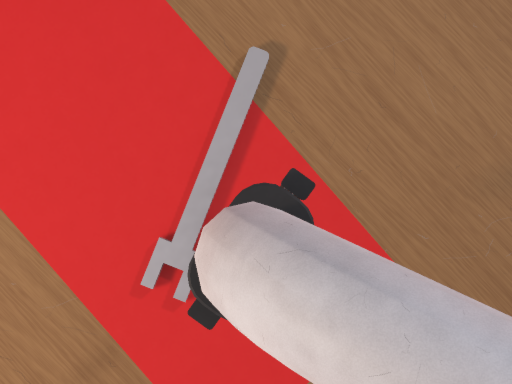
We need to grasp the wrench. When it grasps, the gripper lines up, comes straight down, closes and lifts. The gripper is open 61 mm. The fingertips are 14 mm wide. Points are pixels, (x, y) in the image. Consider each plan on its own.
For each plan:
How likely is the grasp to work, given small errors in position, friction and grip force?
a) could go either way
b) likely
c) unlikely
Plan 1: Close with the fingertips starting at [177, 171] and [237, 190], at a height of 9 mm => b
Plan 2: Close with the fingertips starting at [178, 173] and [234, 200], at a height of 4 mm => b
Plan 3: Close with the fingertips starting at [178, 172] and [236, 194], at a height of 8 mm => b
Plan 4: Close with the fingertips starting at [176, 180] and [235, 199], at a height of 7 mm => b
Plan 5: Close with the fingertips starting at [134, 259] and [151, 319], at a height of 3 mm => c
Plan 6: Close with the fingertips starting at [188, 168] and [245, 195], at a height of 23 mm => c
